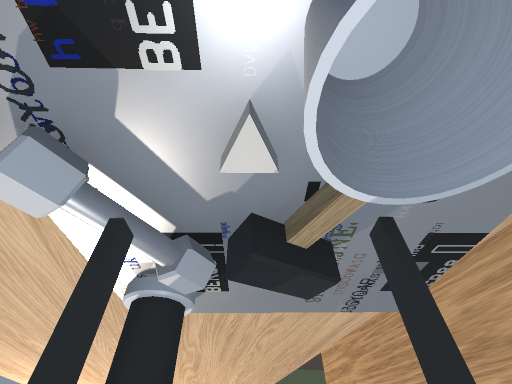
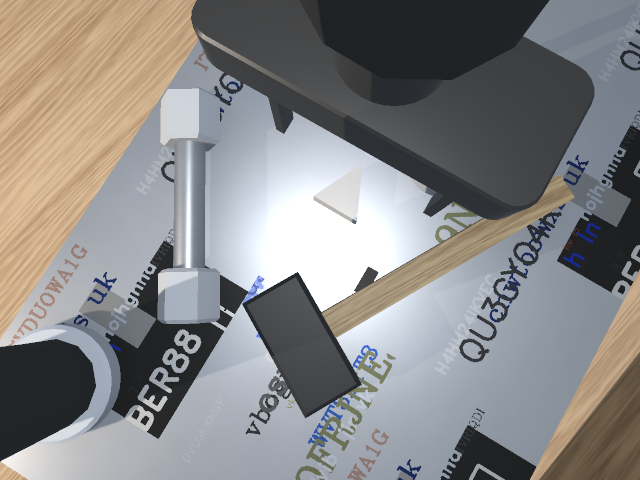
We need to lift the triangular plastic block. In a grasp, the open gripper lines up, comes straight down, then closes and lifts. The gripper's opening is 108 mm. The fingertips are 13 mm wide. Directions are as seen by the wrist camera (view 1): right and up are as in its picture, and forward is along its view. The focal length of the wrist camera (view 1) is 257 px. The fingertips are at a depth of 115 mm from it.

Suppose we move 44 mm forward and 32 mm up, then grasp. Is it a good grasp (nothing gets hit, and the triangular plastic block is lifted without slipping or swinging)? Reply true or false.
false

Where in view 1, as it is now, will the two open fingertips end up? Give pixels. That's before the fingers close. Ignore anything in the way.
(166, 164) and (341, 163)

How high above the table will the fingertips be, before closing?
25 mm

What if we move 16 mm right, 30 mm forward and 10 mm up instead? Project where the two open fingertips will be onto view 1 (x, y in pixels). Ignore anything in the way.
(185, 200) and (376, 199)

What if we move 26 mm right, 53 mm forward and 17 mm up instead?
(211, 187) and (375, 187)

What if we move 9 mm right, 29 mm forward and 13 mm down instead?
(171, 241) and (364, 240)

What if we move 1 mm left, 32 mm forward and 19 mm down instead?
(156, 251) and (346, 249)

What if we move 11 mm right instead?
(155, 224) and (397, 223)

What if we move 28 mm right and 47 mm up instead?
(193, 119) and (434, 119)

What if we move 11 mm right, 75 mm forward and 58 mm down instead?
(195, 289) and (341, 288)
